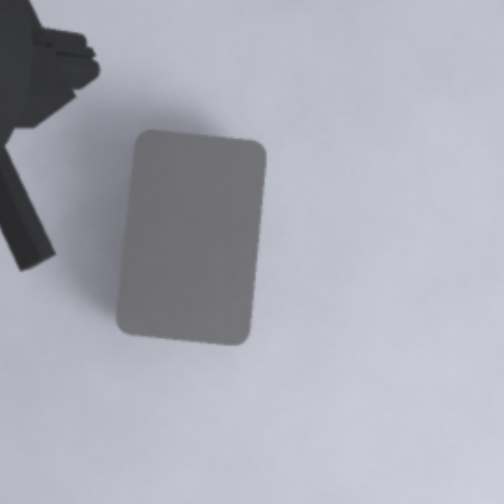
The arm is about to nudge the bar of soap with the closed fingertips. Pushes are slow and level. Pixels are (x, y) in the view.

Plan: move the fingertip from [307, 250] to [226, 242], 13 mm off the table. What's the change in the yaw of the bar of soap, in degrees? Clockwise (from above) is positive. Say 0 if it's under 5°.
0
